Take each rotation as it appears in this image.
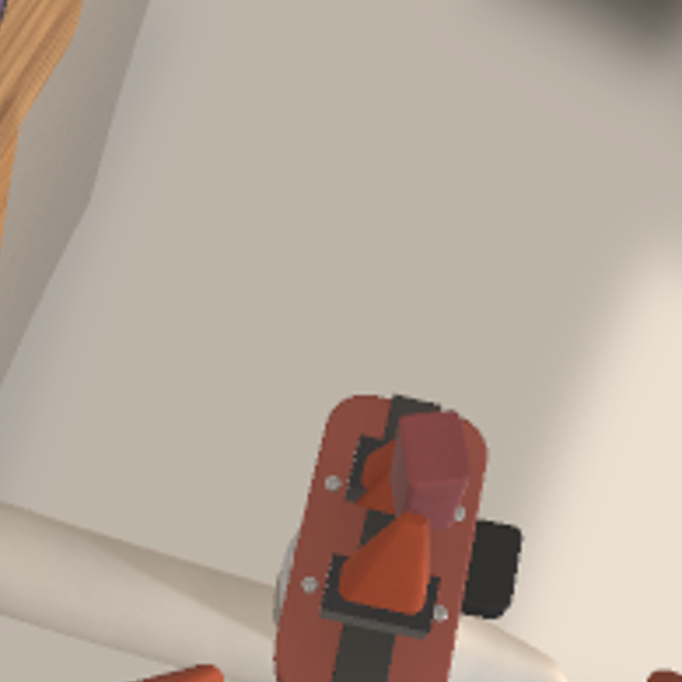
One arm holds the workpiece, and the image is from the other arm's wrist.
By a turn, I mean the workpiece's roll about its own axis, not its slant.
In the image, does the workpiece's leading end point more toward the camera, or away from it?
toward
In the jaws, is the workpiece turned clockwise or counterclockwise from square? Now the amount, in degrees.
counterclockwise, 19.6°
